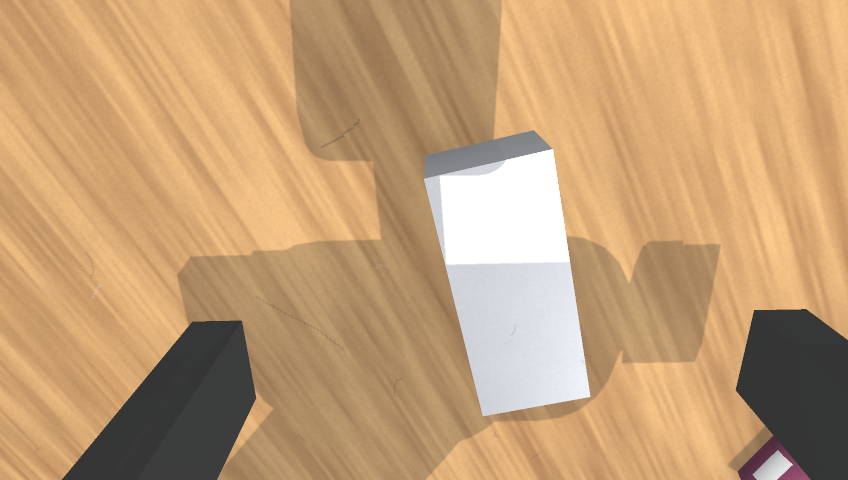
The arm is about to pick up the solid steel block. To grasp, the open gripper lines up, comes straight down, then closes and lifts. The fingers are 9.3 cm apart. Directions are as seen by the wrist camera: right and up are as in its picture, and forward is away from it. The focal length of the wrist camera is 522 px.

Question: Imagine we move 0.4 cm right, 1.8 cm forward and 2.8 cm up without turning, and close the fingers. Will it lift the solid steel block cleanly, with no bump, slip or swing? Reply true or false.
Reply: true

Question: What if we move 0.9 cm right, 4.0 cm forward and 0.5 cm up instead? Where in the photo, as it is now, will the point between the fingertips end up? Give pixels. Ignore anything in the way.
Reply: (506, 300)

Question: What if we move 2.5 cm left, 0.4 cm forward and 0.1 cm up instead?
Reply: (366, 341)
